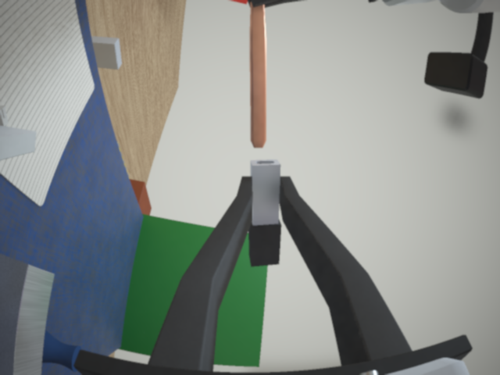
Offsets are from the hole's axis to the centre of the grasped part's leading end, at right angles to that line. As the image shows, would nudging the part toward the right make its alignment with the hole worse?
No
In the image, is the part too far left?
Yes
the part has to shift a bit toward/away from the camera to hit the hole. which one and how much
toward, 7.5 mm
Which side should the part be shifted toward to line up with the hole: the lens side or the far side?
the lens side
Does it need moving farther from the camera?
No.
